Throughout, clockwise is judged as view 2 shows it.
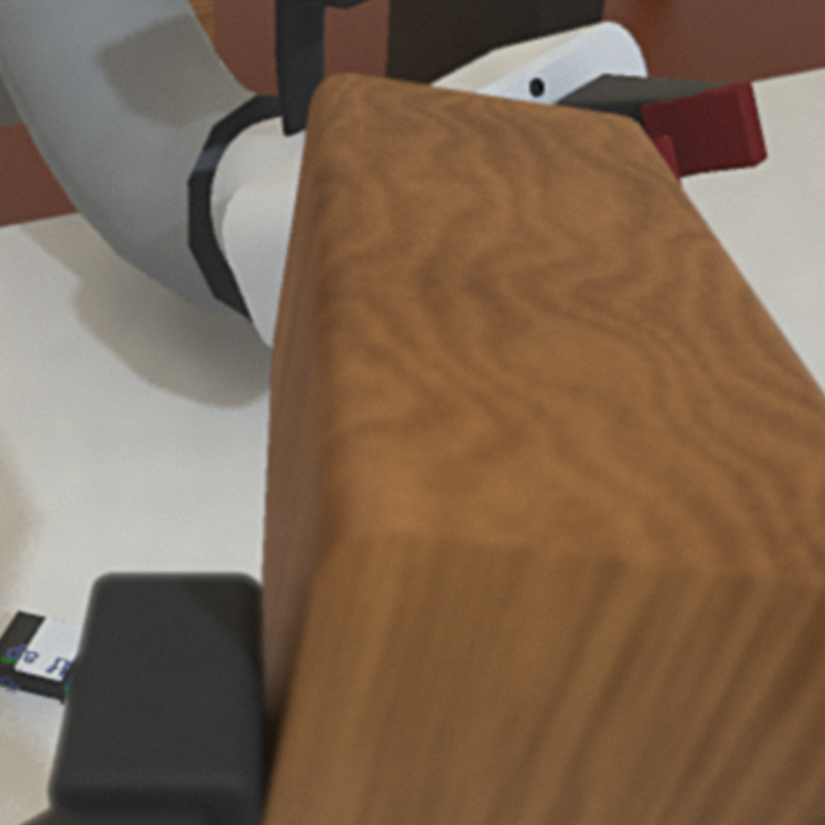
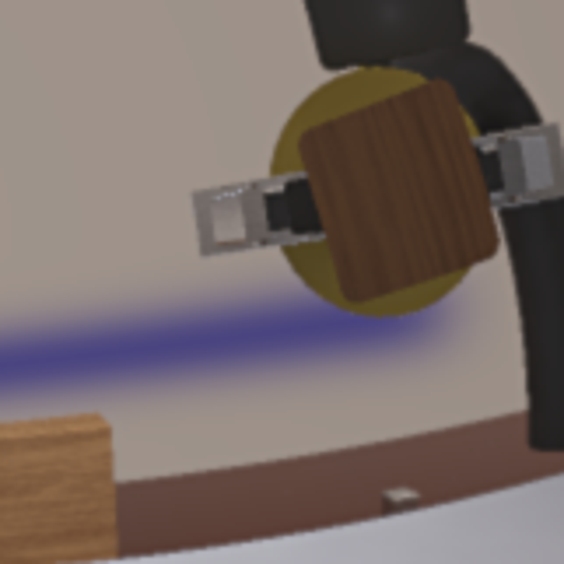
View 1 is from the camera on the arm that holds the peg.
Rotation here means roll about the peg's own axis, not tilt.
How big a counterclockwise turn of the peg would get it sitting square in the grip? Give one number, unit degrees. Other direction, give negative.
-9

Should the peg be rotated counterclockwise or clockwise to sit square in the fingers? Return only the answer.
Clockwise
